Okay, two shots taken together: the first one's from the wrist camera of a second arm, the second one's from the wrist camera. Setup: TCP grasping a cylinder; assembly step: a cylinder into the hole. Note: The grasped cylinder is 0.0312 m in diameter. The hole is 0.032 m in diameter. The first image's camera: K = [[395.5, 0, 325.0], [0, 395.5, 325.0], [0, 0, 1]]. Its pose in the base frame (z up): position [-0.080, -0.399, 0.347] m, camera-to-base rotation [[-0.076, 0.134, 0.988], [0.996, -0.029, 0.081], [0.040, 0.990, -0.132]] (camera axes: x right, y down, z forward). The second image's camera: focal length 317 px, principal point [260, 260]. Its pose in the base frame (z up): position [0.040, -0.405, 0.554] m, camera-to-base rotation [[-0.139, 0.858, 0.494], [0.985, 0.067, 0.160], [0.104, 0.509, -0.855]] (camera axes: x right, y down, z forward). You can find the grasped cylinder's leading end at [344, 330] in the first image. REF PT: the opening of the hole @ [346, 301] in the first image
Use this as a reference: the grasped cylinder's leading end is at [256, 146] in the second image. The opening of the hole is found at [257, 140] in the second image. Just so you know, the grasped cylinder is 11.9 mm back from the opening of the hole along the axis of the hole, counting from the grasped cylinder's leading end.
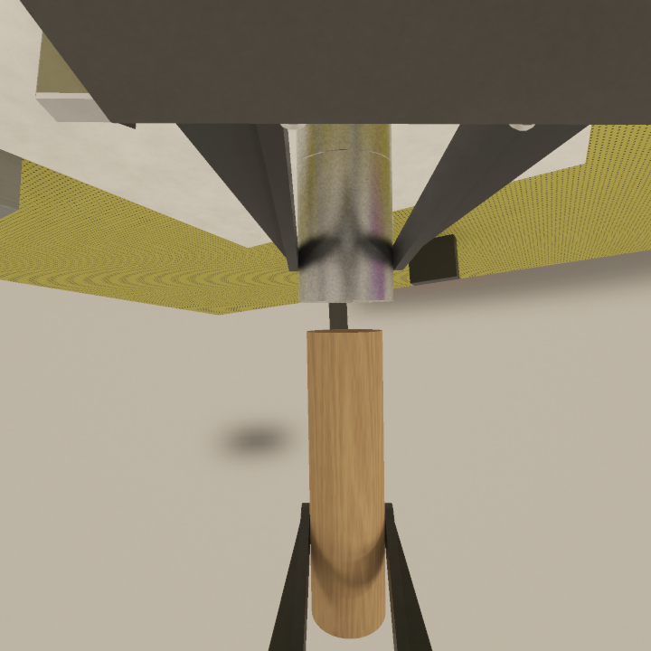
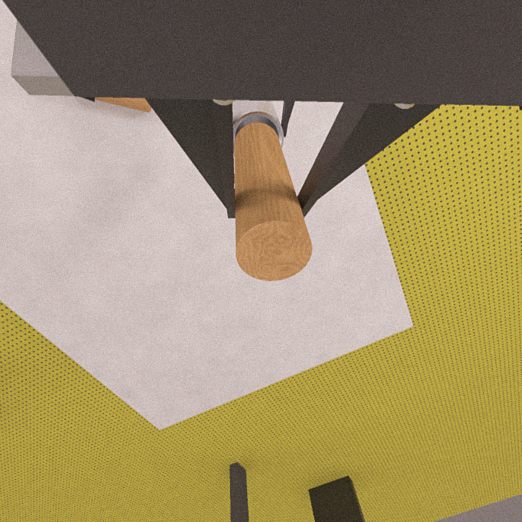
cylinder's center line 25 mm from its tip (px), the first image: [345, 390]
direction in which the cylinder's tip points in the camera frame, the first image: [-0.02, -1.00, -0.03]
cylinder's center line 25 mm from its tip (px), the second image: [259, 160]
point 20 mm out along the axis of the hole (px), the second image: [258, 150]
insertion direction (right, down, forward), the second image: [-0.07, -0.64, 0.76]
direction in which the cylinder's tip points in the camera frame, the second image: [-0.07, -0.64, 0.76]
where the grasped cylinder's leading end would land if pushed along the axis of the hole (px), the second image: [255, 140]
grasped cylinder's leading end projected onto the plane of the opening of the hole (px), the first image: [343, 301]
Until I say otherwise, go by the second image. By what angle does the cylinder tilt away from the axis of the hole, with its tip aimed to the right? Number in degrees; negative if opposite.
0
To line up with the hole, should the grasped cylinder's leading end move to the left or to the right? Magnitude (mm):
0.8 mm right
